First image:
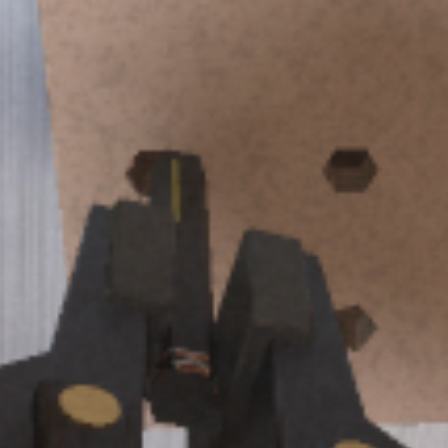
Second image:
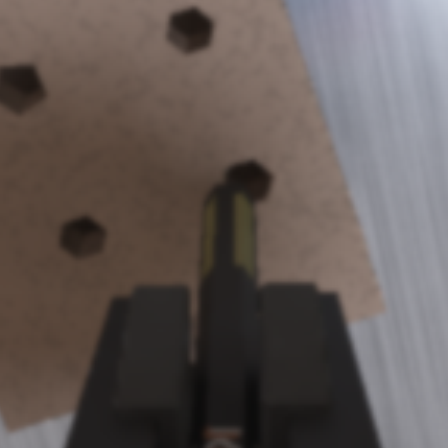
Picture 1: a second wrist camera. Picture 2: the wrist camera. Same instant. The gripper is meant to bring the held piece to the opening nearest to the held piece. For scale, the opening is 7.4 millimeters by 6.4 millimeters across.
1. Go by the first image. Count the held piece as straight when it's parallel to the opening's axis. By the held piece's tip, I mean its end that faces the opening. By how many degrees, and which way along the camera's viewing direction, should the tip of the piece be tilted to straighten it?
3° toward the camera
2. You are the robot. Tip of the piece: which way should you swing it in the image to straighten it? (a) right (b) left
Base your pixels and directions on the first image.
a
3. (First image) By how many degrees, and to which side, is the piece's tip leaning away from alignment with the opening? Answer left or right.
2 degrees, left
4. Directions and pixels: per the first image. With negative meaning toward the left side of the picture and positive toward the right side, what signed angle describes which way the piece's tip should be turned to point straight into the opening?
+2°
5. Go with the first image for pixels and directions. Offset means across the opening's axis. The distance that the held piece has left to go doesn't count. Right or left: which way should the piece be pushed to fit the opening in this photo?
It should be pushed to the left.
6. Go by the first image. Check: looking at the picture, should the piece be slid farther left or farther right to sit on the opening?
Farther left
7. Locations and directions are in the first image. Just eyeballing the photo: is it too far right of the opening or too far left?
It's too far right.
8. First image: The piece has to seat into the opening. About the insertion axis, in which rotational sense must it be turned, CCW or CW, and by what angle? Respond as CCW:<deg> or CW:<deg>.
CCW:18
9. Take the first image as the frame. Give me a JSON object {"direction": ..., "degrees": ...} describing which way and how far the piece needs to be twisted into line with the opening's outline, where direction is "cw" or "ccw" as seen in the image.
{"direction": "ccw", "degrees": 18}
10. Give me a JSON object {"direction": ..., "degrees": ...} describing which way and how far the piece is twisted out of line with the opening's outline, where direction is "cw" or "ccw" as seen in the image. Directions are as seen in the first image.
{"direction": "cw", "degrees": 18}
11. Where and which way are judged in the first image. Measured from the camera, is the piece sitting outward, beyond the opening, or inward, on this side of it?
Inward
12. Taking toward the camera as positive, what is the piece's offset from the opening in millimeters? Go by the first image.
1.3 mm
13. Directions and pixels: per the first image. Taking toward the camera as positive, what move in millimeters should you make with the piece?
-1.3 mm
